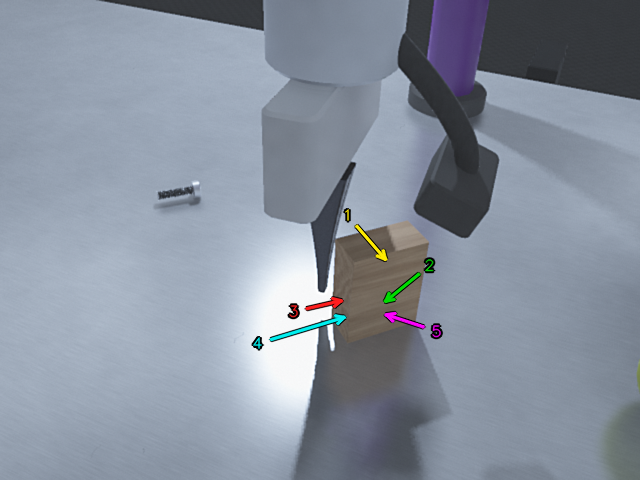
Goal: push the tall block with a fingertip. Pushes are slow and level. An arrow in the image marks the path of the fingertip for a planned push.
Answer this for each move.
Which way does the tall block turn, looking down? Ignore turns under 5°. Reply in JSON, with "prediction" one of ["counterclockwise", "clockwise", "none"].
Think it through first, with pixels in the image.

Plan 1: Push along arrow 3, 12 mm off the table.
Center of mass: [377, 282]
Path: [306, 308] to [341, 300]
Looking along the push, its line passes 13 mm left of the center of mass.
Pushing on the left turns it clockwise.
Answer: {"prediction": "clockwise"}
